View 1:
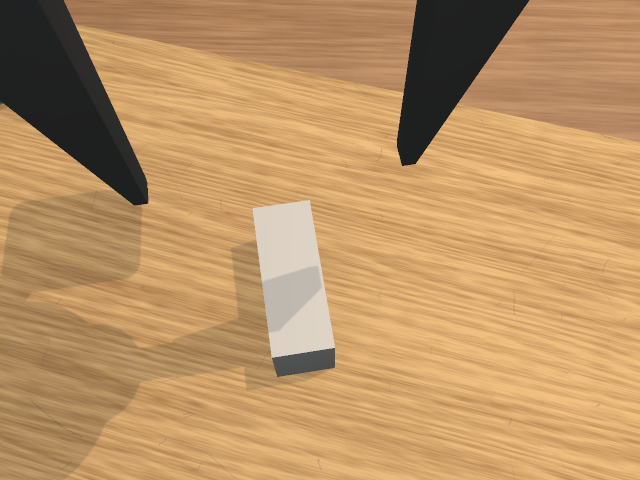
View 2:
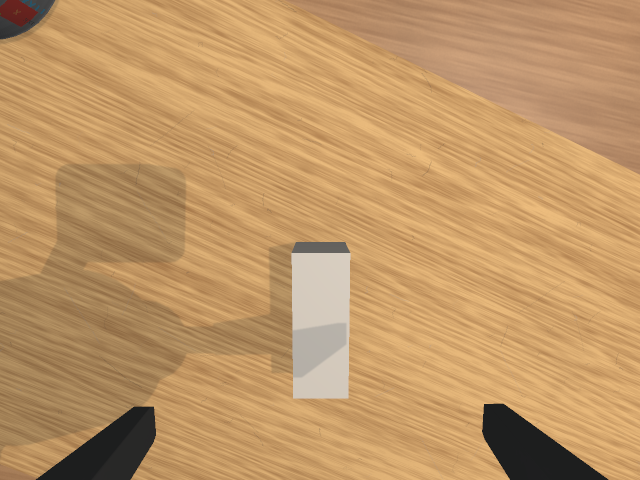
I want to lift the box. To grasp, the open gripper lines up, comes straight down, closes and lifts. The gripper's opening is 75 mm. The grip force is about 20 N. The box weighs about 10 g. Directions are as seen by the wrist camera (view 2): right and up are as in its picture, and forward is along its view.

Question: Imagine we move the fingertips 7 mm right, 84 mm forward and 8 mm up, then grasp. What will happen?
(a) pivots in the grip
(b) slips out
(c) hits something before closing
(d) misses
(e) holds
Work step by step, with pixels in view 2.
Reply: Open fingertips: (253, 313) and (417, 312)
Their height above the table: 10 mm
Way in: clear.
The fingers overlap it by 18 mm from their tips.
Width at the pads: 23 mm
Once gripped, the pads press on it head-on.
Weight: about 10 g
Center of mass: (320, 315), 0 mm horizontally from the middle of where it's gripped
The pads can hold that.
Answer: e

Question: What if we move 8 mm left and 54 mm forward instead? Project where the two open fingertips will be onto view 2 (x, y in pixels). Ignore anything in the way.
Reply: (196, 350) and (397, 349)

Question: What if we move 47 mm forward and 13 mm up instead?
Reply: (214, 320) and (424, 318)

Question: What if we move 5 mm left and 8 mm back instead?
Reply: (112, 439) and (475, 437)
